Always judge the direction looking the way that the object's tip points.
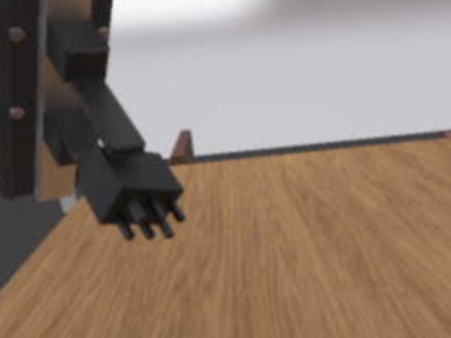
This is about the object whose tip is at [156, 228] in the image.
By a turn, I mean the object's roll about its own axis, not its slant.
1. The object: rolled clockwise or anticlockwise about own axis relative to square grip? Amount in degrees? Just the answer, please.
18.5° anticlockwise
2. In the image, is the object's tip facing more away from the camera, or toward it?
Toward
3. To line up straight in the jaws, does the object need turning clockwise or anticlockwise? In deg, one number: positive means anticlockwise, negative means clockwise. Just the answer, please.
-18.5
